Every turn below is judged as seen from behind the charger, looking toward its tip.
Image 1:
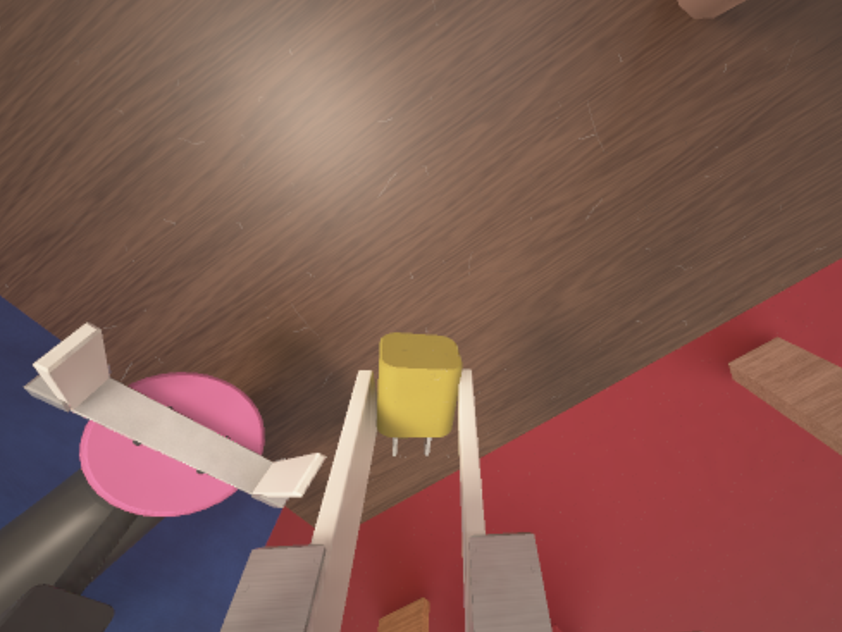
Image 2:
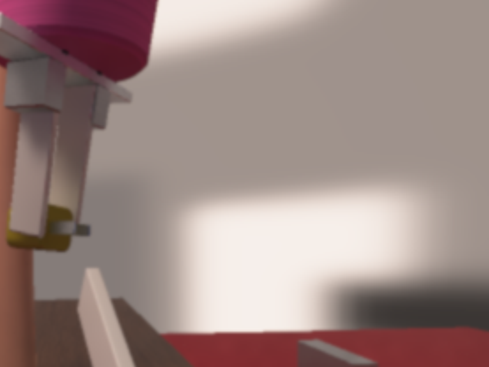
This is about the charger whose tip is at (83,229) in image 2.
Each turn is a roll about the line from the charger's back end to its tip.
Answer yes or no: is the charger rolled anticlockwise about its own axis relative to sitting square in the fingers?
Yes
